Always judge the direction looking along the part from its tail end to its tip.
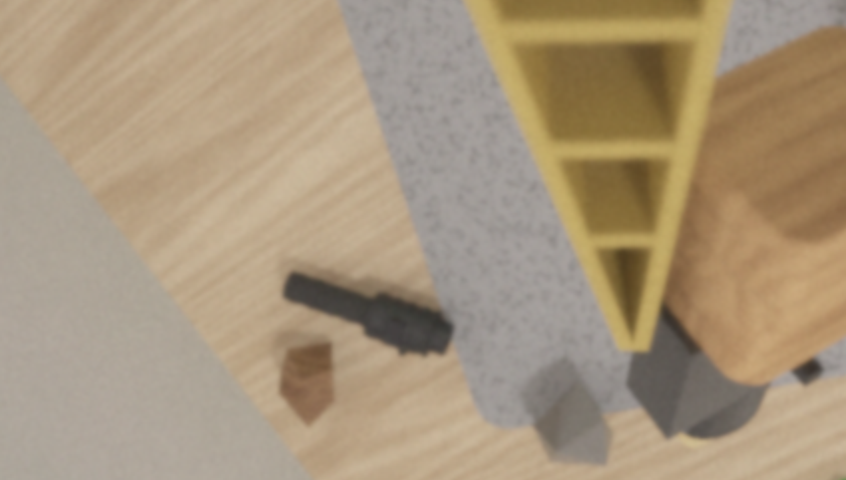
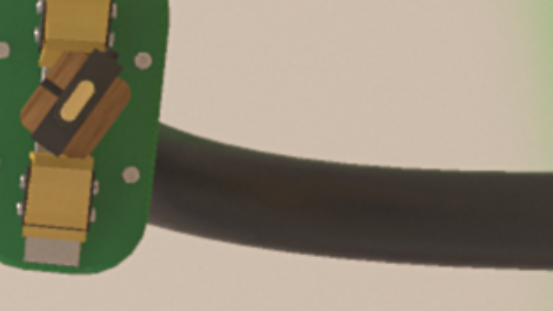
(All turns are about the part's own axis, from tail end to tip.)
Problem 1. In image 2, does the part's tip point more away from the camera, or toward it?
toward
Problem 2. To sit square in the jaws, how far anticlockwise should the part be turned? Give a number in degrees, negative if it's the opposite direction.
-30
